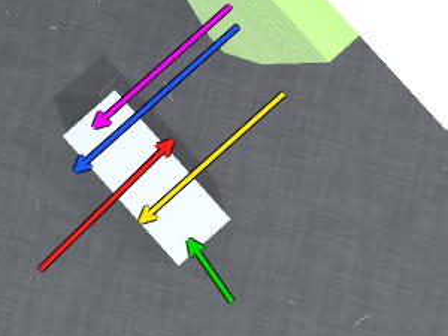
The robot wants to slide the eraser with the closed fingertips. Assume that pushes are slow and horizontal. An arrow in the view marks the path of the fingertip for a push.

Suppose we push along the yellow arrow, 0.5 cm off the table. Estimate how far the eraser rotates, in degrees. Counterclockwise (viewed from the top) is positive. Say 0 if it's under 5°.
-49
